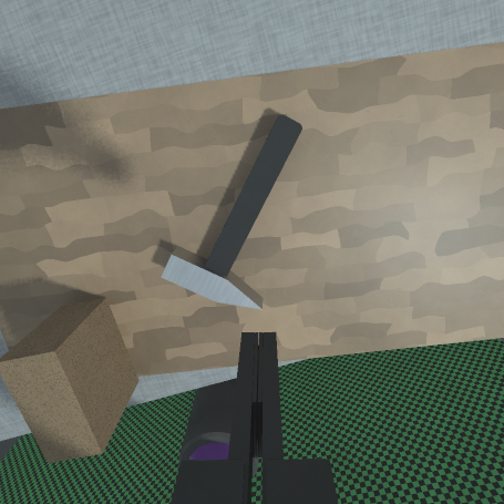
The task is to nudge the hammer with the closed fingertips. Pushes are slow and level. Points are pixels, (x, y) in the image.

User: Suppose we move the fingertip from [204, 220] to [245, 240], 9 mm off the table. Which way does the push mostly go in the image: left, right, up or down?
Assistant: right

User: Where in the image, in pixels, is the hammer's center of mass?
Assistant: [211, 271]

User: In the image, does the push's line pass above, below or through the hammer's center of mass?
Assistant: Above it

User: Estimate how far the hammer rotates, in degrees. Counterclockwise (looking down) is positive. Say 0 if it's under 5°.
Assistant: -35
